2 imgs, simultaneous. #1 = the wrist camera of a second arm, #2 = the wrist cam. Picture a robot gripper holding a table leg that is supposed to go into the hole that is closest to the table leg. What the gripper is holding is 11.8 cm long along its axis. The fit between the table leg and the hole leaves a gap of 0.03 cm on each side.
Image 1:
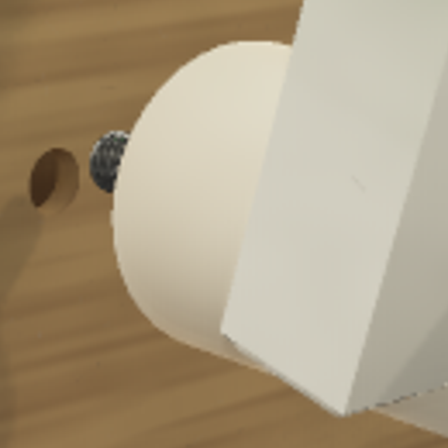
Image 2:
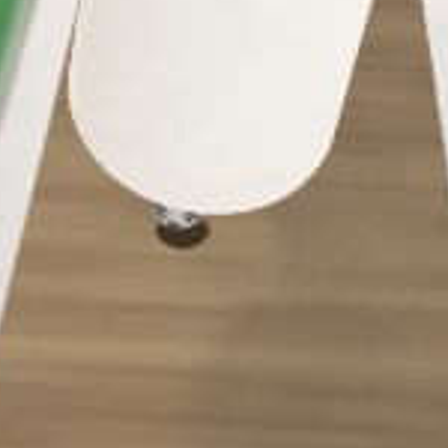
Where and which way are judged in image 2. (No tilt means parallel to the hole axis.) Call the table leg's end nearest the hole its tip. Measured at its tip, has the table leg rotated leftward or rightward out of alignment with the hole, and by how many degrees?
Leftward, 8°

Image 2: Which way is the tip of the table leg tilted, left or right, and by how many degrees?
Left, 8 degrees

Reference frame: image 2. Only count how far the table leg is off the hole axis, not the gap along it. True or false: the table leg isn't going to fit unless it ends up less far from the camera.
False

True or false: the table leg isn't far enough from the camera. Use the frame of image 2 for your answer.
True
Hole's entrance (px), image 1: [54, 181]
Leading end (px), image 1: [113, 160]
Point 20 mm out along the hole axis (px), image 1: [202, 216]
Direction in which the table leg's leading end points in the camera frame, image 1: [-0.55, -0.25, 0.80]
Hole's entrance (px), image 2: [182, 221]
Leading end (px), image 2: [178, 204]
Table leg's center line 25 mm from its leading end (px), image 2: [212, 49]
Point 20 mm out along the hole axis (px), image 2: [184, 104]
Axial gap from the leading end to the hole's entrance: 7.8 mm
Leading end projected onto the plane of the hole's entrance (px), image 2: [177, 248]
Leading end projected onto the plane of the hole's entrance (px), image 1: [57, 148]
